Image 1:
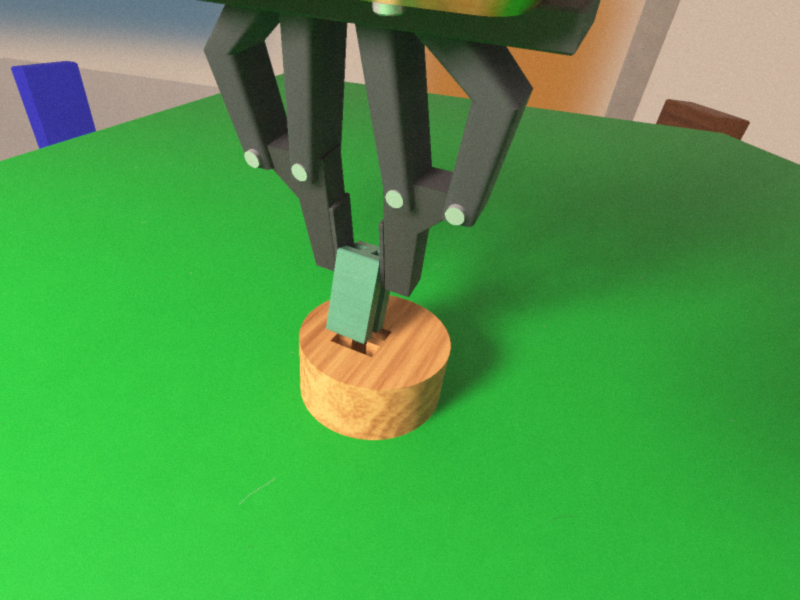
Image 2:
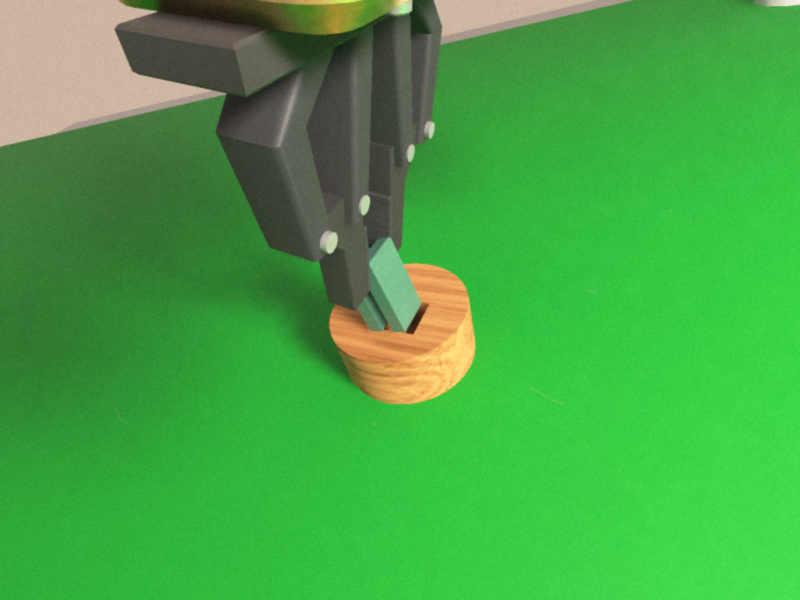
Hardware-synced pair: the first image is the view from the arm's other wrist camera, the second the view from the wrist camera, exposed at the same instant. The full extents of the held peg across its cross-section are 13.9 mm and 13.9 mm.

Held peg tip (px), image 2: (396, 318)
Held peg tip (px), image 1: (354, 329)
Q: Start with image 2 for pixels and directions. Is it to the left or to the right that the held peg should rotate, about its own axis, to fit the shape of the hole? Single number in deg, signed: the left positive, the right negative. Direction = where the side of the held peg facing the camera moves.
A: -1
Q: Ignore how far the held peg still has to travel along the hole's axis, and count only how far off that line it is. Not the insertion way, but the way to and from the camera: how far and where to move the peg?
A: 2.1 mm farther from the camera
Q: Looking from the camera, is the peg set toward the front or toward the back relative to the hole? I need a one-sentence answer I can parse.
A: It is set toward the front.
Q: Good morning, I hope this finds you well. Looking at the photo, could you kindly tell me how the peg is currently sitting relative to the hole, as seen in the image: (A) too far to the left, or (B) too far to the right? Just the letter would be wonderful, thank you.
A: A
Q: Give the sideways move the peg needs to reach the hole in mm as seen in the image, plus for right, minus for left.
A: +1.9 mm
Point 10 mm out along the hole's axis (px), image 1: (363, 311)
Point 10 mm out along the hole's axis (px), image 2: (395, 293)
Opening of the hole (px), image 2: (401, 315)
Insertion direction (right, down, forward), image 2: [0.22, 0.73, 0.64]
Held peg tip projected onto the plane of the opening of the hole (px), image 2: (397, 321)
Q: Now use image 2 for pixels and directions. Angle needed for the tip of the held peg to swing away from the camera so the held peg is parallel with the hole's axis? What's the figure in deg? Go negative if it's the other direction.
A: 7
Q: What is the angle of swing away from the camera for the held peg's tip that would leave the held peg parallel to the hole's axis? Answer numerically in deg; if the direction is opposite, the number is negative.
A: 7
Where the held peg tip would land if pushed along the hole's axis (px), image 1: (354, 332)
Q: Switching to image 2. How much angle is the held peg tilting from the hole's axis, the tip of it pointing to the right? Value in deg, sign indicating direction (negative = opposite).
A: 9
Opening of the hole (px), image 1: (361, 336)
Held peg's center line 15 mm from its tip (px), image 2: (378, 283)
